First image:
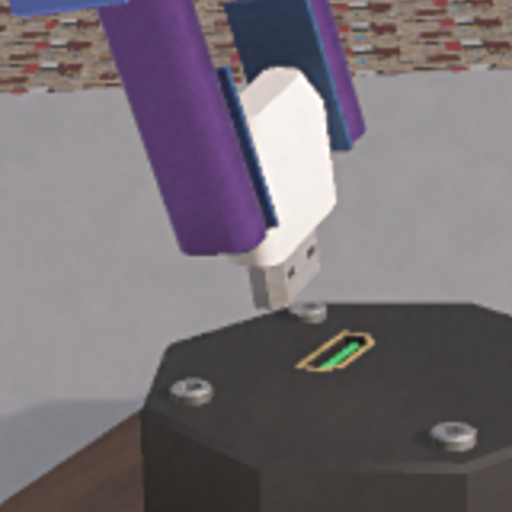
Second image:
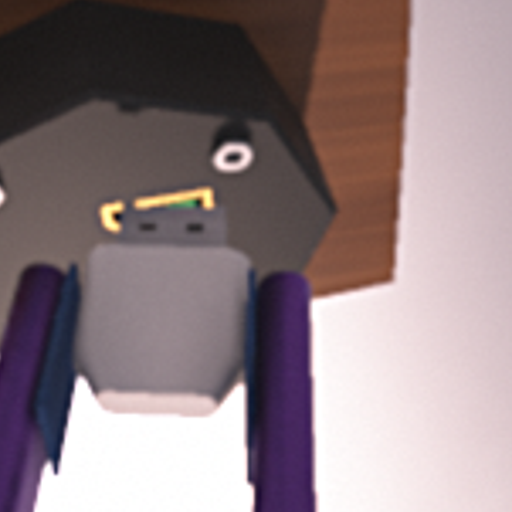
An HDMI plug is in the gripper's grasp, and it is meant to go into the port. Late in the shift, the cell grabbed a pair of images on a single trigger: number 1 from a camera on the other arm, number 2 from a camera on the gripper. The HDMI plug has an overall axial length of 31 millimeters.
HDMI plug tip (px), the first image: (291, 285)
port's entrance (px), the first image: (339, 351)
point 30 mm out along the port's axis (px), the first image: (339, 149)
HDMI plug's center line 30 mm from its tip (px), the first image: (263, 100)
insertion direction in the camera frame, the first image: [0.09, 0.89, 0.44]
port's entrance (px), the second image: (158, 213)
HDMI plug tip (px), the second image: (174, 214)
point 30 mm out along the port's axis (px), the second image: (195, 378)
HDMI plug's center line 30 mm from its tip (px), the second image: (156, 398)
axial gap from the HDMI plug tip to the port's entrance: 8.5 mm
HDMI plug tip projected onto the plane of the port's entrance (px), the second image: (164, 171)
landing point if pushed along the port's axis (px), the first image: (291, 339)
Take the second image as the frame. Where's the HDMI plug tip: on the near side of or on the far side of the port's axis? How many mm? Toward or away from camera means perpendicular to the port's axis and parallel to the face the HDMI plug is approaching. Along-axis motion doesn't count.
near side, 8.5 mm
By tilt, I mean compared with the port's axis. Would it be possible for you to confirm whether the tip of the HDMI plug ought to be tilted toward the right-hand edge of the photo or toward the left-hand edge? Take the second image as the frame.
It ought to be tilted toward the left-hand edge.
